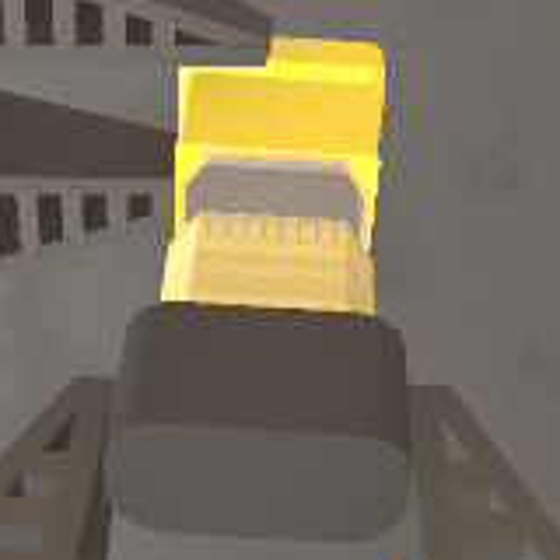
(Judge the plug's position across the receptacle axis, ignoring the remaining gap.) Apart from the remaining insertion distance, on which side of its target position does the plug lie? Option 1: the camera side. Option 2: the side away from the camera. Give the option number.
1
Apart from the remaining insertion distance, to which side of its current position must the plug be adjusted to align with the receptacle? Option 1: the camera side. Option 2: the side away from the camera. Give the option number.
2
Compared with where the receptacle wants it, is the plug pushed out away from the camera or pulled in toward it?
Pulled in
